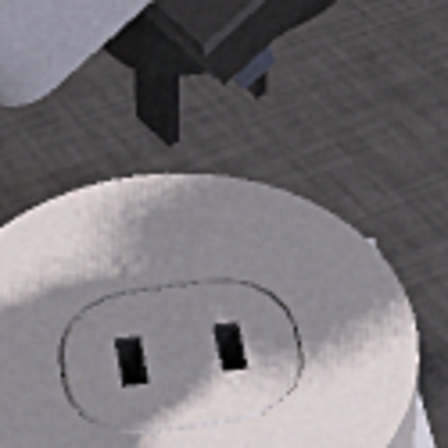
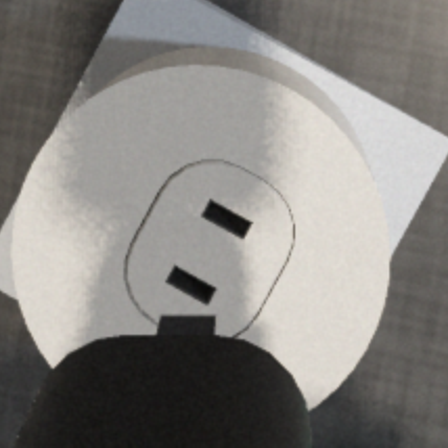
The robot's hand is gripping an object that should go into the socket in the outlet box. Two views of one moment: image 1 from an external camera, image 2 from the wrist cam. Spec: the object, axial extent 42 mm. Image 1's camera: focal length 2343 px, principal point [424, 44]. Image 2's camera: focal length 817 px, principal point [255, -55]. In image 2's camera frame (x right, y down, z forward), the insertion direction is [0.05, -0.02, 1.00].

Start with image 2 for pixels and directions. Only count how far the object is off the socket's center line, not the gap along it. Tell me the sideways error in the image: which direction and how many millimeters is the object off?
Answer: Right, 1.4 mm

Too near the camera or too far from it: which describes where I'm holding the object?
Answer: Too near the camera.

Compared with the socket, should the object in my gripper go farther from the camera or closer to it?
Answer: It should go farther from the camera.

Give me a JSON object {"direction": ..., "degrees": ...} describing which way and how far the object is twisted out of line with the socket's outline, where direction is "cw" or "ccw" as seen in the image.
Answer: {"direction": "ccw", "degrees": 28}

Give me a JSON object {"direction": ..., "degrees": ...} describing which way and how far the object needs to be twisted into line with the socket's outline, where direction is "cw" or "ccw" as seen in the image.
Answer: {"direction": "cw", "degrees": 28}
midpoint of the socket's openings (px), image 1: [181, 353]
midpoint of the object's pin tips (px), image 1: [201, 106]
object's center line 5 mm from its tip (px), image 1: [201, 76]
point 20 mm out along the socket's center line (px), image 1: [175, 247]
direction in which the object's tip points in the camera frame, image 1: [-0.06, 0.72, 0.69]
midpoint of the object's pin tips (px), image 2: [188, 375]
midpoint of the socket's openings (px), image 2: [208, 252]
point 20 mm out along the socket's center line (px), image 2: [194, 307]
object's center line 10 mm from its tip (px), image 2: [180, 429]
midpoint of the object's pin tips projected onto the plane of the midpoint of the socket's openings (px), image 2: [221, 234]
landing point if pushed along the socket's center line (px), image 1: [210, 351]
